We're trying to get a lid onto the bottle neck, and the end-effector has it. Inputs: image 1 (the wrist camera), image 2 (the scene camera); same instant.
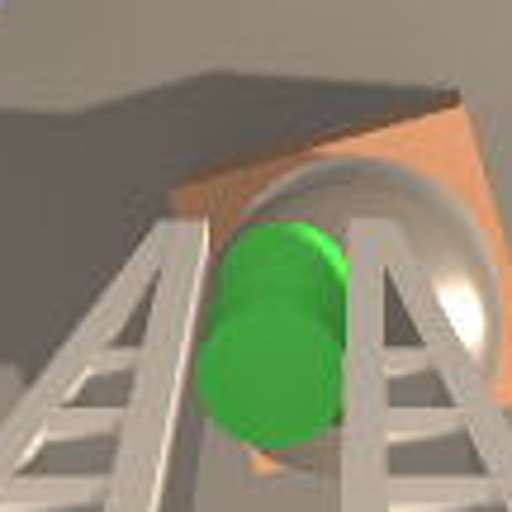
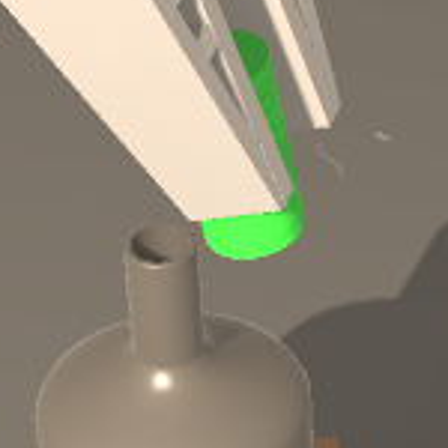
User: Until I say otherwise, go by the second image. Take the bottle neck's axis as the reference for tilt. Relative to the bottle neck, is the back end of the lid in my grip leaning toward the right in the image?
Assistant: No
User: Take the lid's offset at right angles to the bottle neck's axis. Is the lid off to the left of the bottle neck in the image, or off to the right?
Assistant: It's off to the right.
